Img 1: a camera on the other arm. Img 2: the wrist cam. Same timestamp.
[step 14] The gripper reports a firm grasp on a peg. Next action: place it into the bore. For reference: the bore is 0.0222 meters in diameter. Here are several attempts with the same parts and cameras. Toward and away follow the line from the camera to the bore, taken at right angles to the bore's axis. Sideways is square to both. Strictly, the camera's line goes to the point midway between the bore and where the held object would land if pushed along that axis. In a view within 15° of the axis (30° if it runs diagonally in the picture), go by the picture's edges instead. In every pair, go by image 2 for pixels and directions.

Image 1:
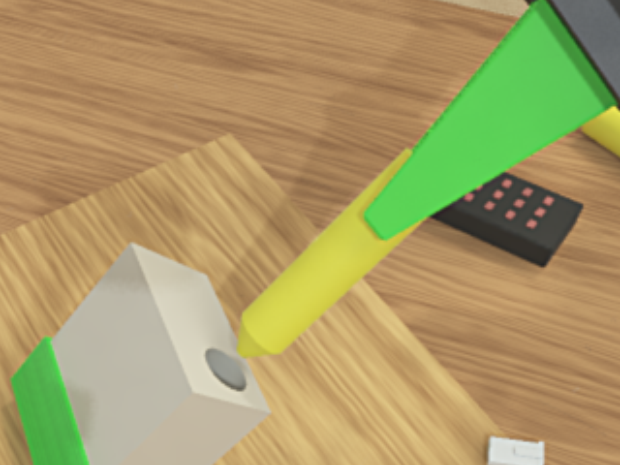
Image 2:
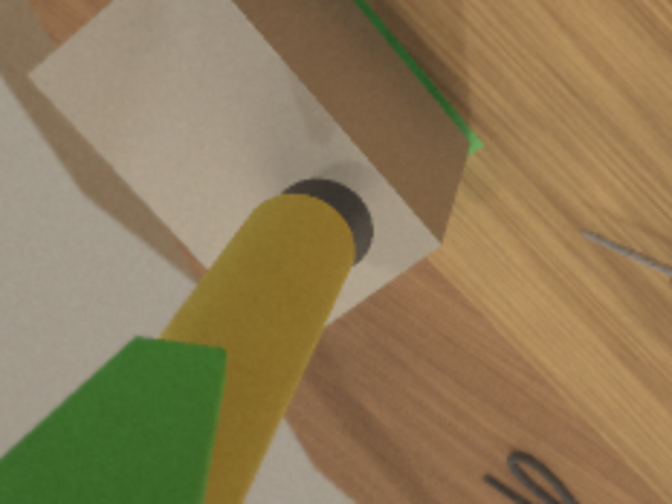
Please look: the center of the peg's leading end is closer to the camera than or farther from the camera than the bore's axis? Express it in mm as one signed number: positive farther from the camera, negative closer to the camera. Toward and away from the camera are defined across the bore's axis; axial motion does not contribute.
-5
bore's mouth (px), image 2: [321, 227]
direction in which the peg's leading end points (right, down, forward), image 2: [0.06, -0.31, 0.95]

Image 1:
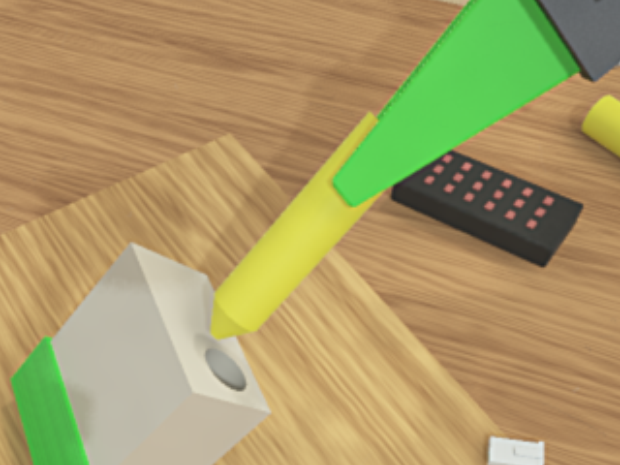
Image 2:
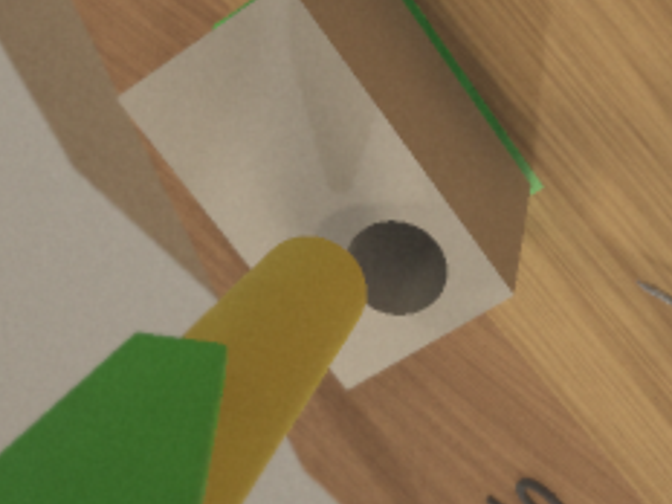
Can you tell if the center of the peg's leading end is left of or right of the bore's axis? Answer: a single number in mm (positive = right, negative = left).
-12
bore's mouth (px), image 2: [395, 268]
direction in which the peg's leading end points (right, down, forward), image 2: [0.10, -0.19, 0.98]

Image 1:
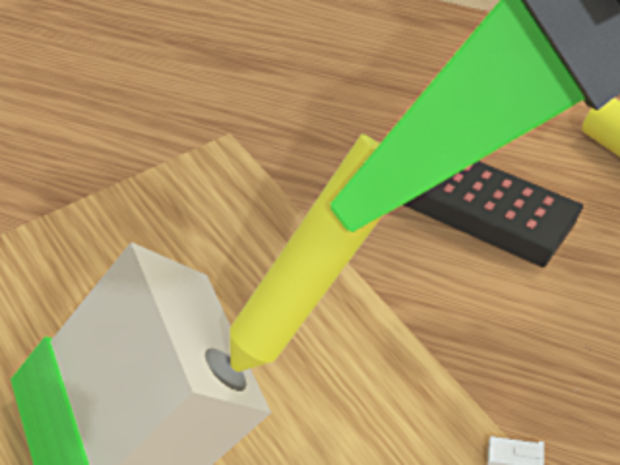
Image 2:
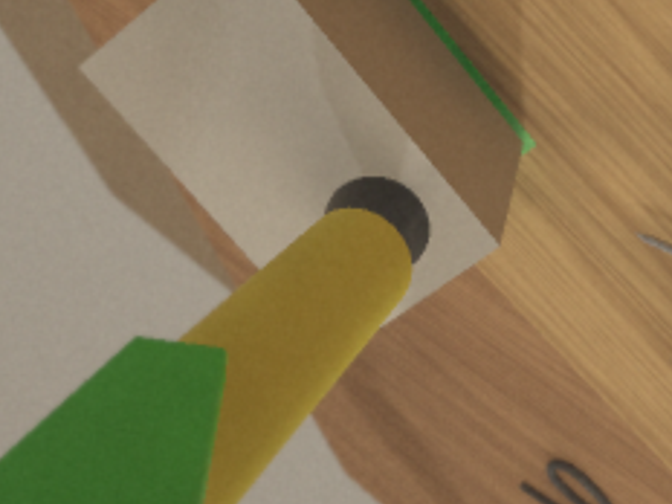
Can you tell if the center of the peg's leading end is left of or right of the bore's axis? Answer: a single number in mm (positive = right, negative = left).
2
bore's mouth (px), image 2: [376, 226]
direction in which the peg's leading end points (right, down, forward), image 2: [0.25, -0.27, 0.93]
